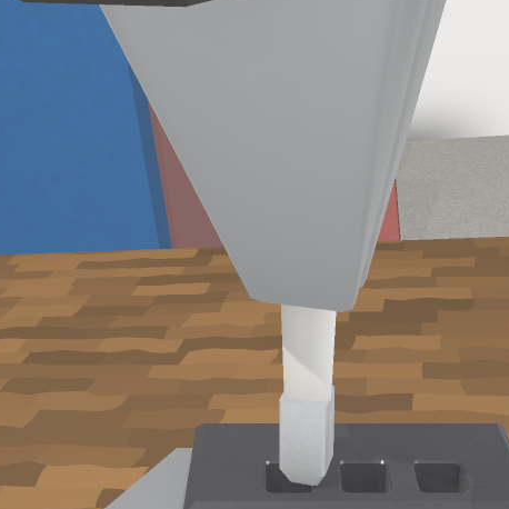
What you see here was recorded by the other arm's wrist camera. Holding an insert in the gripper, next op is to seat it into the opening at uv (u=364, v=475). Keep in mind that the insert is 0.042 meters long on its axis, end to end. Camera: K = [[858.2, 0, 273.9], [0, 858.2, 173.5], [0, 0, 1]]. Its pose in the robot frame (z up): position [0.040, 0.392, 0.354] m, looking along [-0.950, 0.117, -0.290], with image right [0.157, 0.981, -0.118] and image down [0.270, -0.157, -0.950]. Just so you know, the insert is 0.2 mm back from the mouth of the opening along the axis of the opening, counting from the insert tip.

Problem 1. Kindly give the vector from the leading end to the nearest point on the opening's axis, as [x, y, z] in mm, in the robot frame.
[1.3, 8.4, -1.0]

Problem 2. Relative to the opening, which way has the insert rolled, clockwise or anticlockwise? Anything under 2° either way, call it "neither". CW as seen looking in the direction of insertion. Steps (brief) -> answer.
Across its leading end, its midline runs from [292, 472] to [321, 477]
Matched to the opening, that would run from [291, 475] to [321, 475]
So it's rolled about 16° clockwise
So: clockwise

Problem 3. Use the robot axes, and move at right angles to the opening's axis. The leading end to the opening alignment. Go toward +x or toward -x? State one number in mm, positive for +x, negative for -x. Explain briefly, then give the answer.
Move to the right ≈ 8.5 mm, along [0.24, 0.96, -0.12]
Move further from the camera ≈ 0.8 mm, along [-0.97, 0.24, -0.02]
x: 8.5 × 0.24 + 0.8 × -0.97 = 1.3 mm
So: 1.3

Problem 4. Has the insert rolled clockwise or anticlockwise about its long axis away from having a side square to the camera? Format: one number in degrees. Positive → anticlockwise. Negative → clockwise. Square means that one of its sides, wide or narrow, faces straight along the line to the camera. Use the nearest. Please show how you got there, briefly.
Across its leading end, its midline runs from [292, 472] to [321, 477]
Square to the camera, that would run from [291, 474] to [321, 475]
So it's rolled about 14° clockwise
So: -14

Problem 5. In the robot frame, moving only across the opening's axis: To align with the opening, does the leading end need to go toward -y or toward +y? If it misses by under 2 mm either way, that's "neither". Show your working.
Move to the right ≈ 8.5 mm, along [0.24, 0.96, -0.12]
Move further from the camera ≈ 0.8 mm, along [-0.97, 0.24, -0.02]
y: 8.5 × 0.96 + 0.8 × 0.24 = 8.4 mm
So: +y

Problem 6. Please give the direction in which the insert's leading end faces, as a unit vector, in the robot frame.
[0.00, -0.12, -0.99]

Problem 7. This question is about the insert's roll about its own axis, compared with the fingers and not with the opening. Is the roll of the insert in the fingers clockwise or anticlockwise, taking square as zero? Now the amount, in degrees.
0°

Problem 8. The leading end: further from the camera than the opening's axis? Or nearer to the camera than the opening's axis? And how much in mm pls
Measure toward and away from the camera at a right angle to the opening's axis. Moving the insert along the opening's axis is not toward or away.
nearer, 0.8 mm

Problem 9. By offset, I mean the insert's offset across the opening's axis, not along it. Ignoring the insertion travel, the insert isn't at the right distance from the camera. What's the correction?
Move it farther from the camera.
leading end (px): [306, 475]
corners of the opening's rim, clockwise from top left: [338, 461], [385, 461], [391, 491], [342, 491]
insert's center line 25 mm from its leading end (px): [308, 318]
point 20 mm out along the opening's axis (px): [368, 353]
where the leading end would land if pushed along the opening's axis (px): [306, 476]
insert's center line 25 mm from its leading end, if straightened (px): [308, 319]
